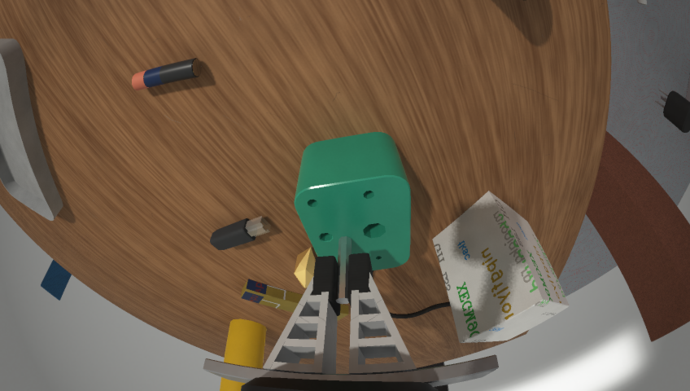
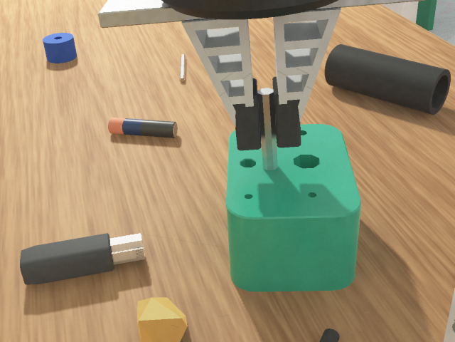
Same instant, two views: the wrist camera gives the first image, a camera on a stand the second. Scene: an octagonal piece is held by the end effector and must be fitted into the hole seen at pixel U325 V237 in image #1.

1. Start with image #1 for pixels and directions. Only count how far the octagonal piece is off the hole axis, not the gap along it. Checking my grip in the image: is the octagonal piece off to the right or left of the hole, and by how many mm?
Right, 11 mm
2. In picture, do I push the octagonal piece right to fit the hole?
No
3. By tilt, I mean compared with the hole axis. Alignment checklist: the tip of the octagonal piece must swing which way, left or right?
left
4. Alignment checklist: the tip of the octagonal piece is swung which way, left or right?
right
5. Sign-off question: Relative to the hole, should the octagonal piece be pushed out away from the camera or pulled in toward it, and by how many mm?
In toward the camera, 2 mm
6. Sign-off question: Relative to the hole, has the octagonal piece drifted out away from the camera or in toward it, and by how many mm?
Out away from the camera, 2 mm
